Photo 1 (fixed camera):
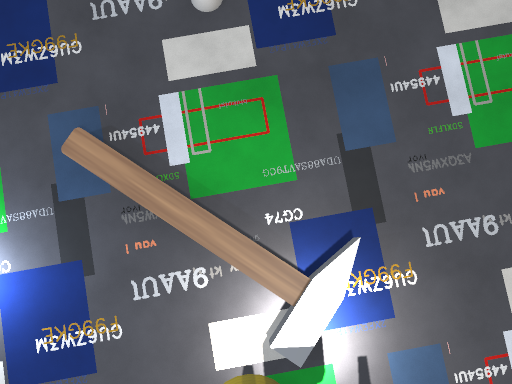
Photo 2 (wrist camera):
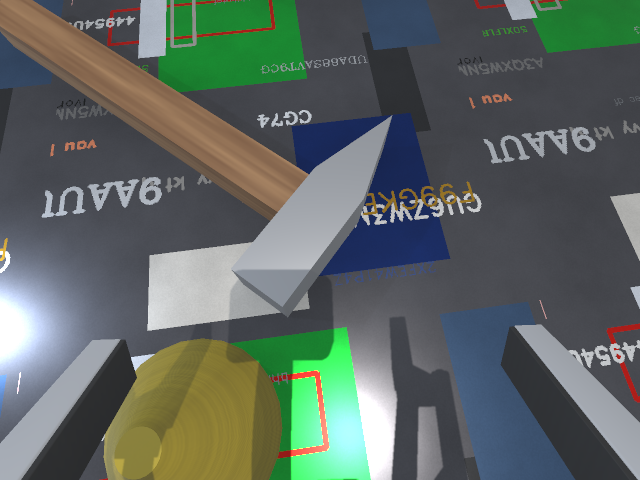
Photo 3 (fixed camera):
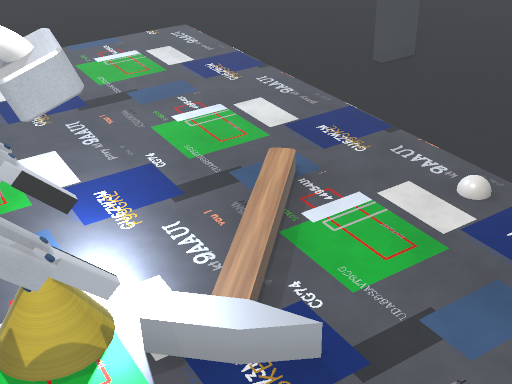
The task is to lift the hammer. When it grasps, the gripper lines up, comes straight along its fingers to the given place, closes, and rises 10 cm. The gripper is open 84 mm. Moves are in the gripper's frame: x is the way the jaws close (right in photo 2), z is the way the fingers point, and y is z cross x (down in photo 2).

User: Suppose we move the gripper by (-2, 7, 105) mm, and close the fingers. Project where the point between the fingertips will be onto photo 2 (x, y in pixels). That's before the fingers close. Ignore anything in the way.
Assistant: (311, 215)

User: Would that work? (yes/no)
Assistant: no

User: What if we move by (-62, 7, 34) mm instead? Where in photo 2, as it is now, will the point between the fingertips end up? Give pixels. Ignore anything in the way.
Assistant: (119, 303)

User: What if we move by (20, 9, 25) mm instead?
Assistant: (383, 314)

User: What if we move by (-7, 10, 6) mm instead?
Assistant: (291, 367)

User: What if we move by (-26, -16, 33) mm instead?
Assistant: (224, 234)

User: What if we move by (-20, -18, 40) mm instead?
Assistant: (250, 217)

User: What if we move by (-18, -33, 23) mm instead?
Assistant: (238, 184)
